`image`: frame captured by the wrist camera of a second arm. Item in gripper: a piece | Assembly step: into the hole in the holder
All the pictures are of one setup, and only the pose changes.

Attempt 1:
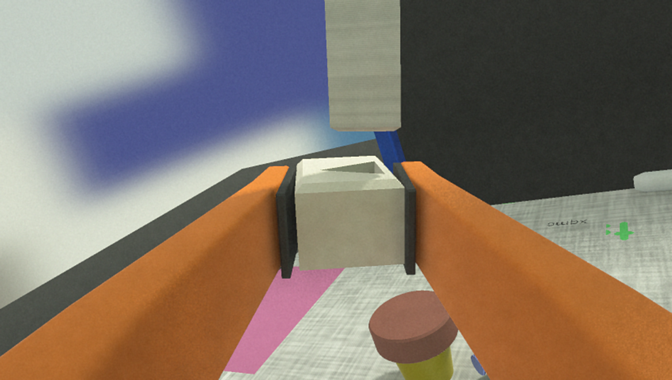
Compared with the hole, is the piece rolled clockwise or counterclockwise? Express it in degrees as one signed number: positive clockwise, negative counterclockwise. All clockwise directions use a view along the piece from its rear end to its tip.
-10
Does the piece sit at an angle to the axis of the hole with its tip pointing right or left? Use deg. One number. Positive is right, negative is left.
0
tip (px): (369, 129)
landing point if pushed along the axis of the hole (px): (370, 167)

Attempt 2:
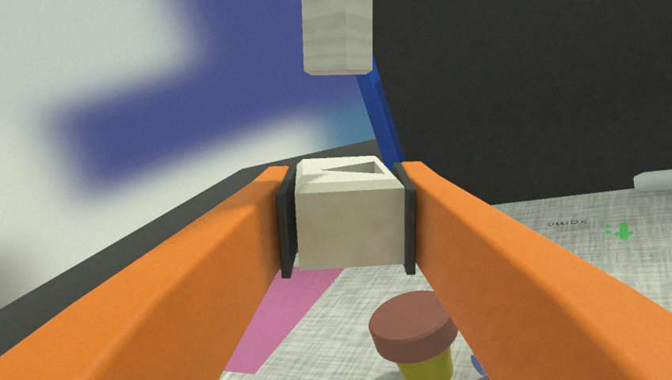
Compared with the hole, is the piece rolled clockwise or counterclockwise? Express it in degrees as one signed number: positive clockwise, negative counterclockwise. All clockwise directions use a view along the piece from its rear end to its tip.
+27
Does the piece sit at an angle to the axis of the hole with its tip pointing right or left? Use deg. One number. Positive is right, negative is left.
-1
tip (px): (341, 74)
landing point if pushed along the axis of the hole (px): (344, 168)

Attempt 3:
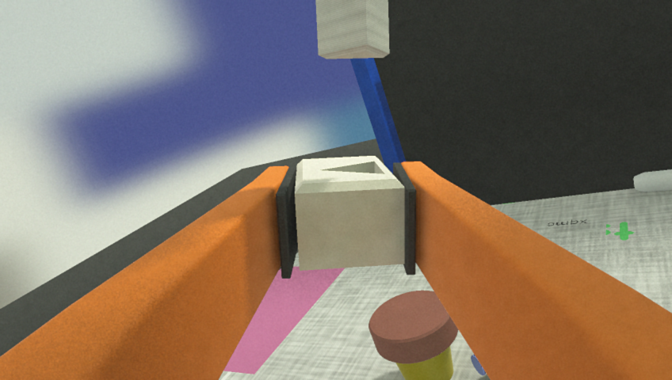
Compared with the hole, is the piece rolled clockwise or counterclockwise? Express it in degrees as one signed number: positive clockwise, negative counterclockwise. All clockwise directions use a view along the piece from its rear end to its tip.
+25
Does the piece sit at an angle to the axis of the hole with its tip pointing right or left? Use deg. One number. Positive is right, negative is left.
0
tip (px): (358, 56)
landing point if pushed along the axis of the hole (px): (361, 171)

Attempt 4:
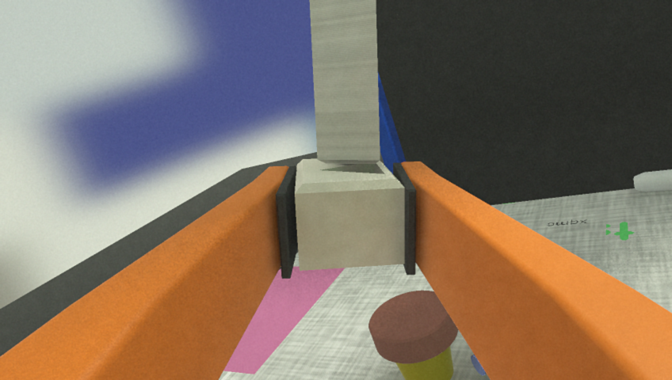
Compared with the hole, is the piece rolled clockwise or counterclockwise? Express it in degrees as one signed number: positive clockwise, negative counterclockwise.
0
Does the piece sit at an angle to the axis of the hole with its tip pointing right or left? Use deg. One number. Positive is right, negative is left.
0
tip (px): (356, 161)
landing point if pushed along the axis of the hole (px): (356, 165)
